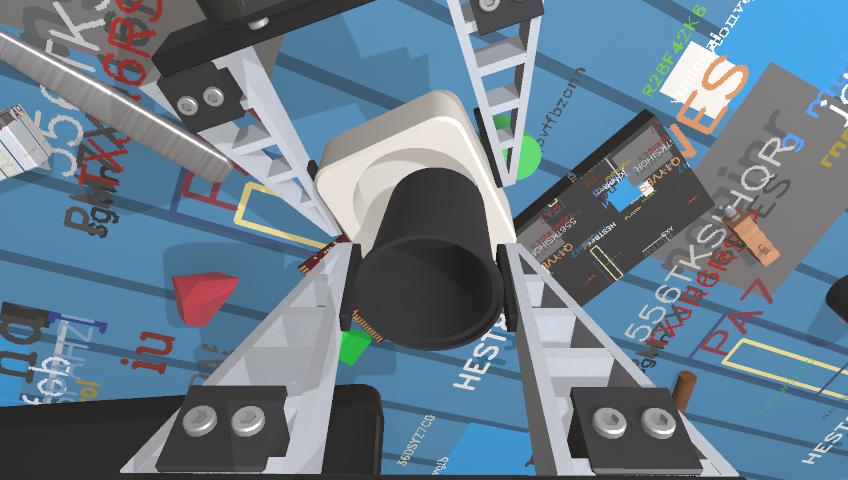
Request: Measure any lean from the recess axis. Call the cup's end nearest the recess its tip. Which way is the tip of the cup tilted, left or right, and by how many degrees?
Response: Right, 3 degrees

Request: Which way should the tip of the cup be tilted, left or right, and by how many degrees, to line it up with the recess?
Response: Left, 3 degrees

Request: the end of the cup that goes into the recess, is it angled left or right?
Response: right

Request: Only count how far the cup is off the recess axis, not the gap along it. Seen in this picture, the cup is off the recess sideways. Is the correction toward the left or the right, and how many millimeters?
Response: Toward the left, 6.0 mm

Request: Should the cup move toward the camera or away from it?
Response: away

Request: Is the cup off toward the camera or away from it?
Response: toward
